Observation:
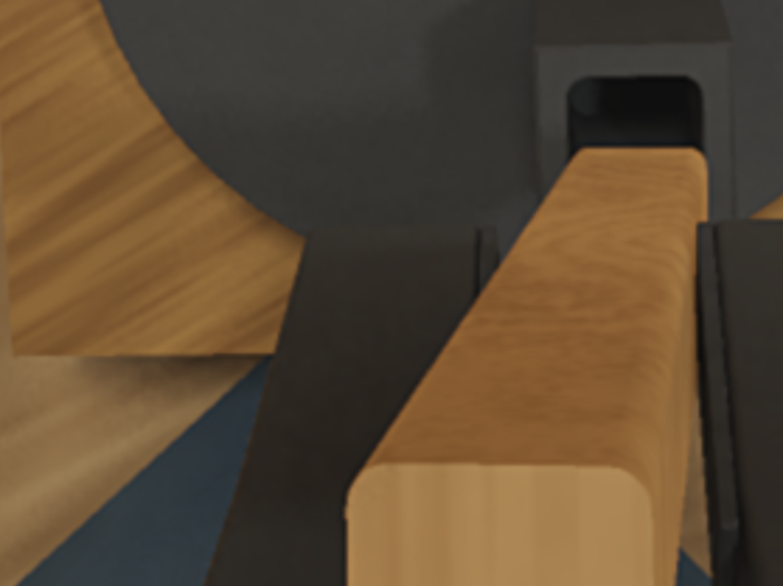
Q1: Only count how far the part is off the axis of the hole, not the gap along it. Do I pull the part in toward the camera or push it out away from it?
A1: Pull it in toward the camera, 1.7 mm.

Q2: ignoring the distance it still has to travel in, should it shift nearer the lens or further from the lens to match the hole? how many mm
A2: nearer the lens, 1.7 mm

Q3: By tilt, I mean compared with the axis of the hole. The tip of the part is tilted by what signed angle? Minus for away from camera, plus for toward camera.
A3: -11°

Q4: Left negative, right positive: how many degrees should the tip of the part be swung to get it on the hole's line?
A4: -4°

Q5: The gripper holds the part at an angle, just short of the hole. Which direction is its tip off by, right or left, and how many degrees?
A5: Right, 4 degrees

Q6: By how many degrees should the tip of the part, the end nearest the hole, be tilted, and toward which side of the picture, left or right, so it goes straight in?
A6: 4° to the left
